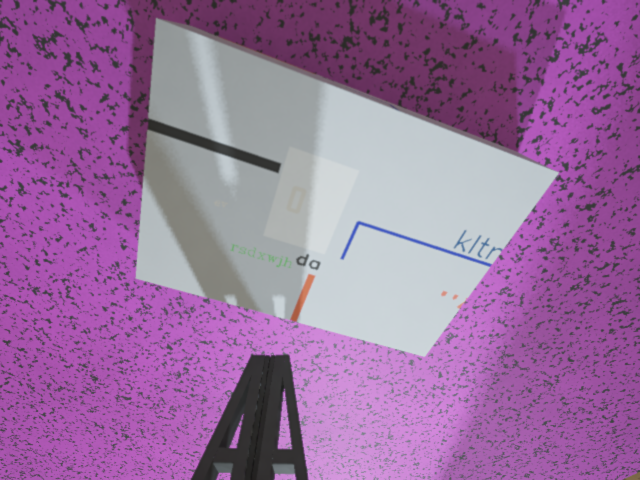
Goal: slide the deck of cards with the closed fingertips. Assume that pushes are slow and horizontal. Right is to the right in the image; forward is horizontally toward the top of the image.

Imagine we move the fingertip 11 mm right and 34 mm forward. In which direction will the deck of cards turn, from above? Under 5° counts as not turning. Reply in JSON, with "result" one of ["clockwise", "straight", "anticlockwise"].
{"result": "straight"}

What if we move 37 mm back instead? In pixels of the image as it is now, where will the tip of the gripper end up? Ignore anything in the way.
[278, 425]

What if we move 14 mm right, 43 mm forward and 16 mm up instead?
[308, 288]

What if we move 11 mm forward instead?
[268, 334]

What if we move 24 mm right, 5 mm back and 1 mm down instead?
[343, 368]
